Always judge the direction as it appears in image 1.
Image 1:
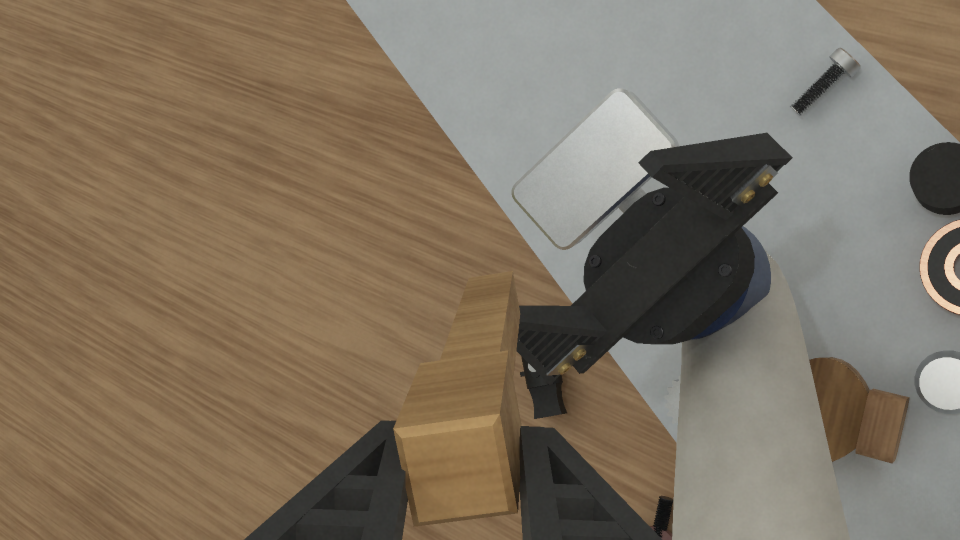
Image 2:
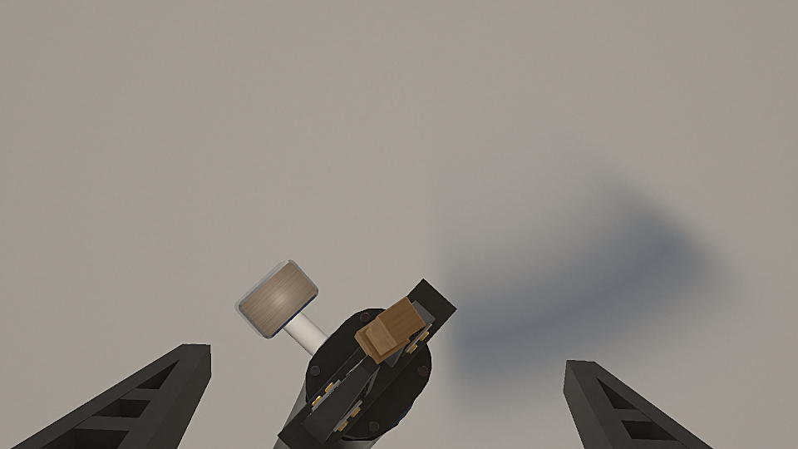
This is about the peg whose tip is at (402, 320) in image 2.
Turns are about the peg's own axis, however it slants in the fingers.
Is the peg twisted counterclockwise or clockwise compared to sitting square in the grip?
counterclockwise
